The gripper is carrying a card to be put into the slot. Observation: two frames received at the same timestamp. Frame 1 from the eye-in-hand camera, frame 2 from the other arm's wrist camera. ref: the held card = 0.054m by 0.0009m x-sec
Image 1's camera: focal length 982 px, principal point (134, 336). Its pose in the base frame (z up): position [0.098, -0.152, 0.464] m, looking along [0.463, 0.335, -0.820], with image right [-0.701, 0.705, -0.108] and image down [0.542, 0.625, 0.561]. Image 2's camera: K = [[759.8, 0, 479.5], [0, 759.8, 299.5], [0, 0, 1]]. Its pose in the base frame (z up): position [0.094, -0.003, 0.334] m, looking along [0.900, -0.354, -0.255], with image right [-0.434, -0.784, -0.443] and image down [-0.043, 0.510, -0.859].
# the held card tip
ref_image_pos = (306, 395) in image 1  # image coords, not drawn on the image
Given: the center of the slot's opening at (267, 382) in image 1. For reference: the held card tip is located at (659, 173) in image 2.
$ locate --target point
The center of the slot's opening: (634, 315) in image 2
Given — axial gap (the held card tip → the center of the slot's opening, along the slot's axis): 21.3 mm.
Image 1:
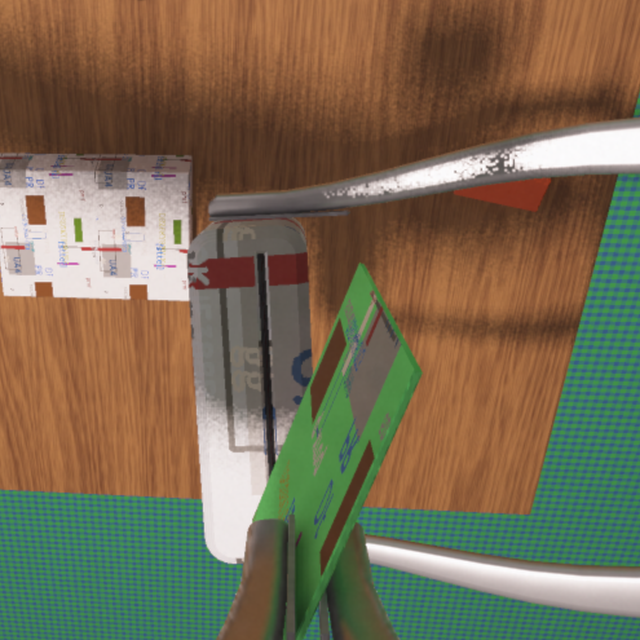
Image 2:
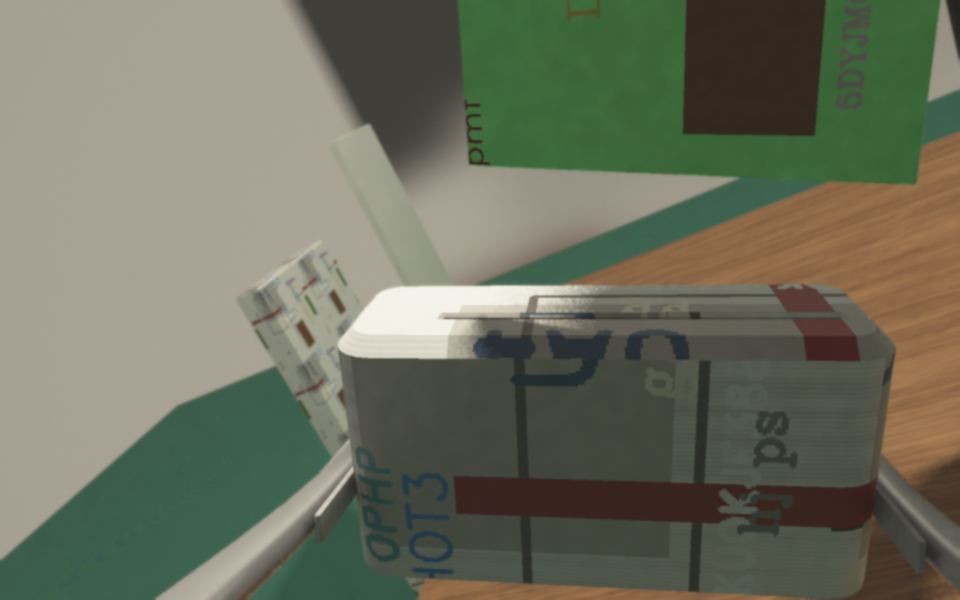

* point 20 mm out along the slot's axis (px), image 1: (264, 406)
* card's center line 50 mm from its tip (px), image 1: (310, 486)
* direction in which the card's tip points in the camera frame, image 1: [0.16, -0.20, 0.97]
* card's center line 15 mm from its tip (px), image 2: (661, 42)
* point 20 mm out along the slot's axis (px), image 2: (637, 173)
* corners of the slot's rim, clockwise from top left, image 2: (448, 313), (834, 313), (838, 317), (446, 318)
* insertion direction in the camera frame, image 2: [0.05, 0.94, 0.33]
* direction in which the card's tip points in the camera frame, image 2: [0.06, 0.94, 0.33]
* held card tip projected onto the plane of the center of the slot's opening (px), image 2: (655, 337)
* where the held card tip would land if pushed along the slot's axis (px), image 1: (305, 370)

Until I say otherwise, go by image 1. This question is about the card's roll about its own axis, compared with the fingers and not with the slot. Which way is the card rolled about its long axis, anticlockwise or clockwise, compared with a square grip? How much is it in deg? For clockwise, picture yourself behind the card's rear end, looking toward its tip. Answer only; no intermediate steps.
clockwise, 23°

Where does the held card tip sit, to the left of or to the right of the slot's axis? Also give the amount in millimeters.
right, 7.9 mm

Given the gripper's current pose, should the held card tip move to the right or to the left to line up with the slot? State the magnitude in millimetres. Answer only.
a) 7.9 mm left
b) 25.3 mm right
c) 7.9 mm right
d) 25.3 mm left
a

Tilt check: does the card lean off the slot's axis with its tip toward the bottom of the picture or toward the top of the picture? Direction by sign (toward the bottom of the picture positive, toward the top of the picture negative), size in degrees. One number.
-1

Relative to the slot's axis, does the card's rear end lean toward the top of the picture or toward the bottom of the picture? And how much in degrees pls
down, 1°

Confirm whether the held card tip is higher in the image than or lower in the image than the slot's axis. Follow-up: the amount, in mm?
higher, 2.8 mm

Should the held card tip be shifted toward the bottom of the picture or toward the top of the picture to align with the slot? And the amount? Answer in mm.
down, 2.8 mm

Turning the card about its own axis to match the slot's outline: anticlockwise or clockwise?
anticlockwise
